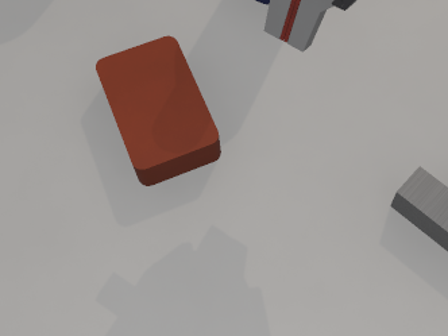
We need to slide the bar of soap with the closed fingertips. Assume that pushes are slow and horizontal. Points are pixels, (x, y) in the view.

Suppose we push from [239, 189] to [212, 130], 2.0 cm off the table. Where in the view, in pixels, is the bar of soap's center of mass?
[158, 109]

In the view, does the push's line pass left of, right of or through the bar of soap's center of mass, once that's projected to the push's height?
Right of it

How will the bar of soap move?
It slides, and turns counterclockwise by about 15° (seen from above).
